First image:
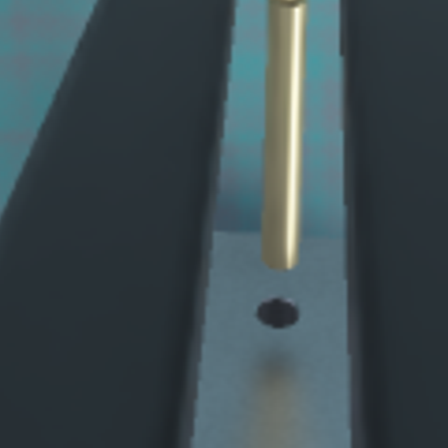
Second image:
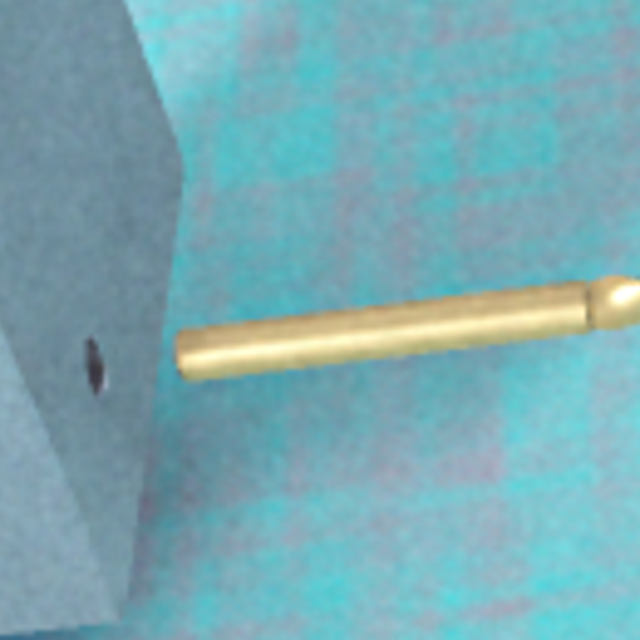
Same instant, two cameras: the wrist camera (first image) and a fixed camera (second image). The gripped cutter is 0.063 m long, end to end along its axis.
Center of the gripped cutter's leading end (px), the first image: (279, 260)
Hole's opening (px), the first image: (277, 312)
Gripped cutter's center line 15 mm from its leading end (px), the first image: (284, 123)
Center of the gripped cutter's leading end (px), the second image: (179, 356)
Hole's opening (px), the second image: (95, 365)
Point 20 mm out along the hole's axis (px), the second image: (384, 331)
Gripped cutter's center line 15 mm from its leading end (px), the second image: (397, 329)
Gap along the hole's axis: 5.9 mm
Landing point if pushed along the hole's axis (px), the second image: (95, 366)
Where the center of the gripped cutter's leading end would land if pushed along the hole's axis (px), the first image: (278, 312)
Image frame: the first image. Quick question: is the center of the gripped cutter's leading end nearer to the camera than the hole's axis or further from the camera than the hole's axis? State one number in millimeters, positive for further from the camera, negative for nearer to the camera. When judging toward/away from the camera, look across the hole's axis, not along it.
0.0
